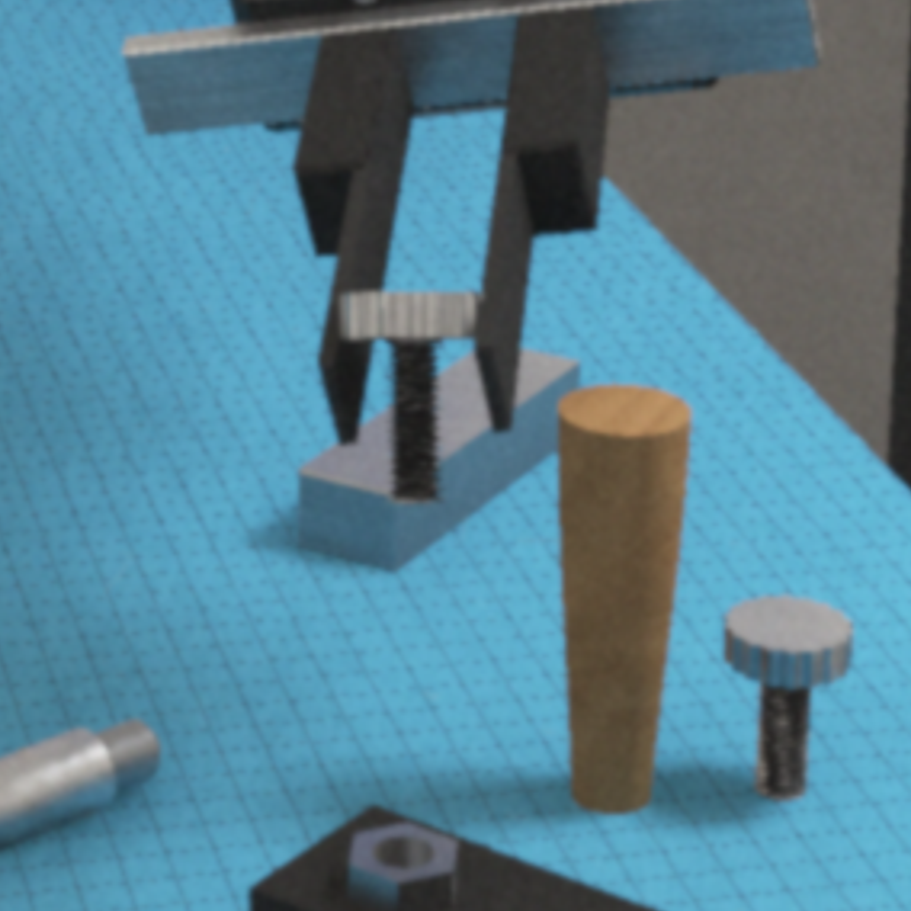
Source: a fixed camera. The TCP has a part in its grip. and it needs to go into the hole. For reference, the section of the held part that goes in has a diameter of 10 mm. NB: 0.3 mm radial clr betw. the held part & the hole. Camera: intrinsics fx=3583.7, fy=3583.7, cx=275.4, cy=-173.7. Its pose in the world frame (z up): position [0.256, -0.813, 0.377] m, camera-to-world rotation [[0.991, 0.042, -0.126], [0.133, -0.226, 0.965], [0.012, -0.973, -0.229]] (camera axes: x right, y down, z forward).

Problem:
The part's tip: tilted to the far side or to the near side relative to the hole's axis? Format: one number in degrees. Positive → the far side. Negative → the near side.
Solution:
-22.8

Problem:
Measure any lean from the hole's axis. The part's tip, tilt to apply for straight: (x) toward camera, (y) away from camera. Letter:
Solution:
y

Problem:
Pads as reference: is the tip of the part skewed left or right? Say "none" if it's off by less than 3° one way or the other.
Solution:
Left

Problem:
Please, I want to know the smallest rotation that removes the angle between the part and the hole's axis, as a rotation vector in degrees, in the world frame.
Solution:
[23, 4, 0]

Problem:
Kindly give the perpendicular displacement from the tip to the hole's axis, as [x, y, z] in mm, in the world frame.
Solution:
[-0.4, -3.9, 0.0]

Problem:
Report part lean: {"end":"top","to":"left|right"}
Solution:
{"end":"top","to":"left"}

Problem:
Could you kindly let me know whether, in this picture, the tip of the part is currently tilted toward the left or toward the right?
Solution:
The tip is tilted toward the right.

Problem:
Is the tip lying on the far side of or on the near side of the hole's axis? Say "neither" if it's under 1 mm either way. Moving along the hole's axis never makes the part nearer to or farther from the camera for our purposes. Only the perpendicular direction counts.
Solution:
Far side

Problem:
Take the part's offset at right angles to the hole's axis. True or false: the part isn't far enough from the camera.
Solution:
False

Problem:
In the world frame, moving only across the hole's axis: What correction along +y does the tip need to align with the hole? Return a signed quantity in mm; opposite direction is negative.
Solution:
-4
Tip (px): (415, 504)
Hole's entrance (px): (403, 852)
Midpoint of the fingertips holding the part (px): (413, 399)
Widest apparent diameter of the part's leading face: 59 px
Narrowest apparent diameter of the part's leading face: 1 px
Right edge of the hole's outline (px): (435, 853)
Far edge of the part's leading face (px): (416, 503)
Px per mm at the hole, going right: 6.0
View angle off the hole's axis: 60.8°
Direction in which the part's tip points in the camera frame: [0.01, 0.99, -0.17]
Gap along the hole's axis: 61 mm
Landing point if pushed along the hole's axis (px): (408, 840)
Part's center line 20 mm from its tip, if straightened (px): (418, 389)
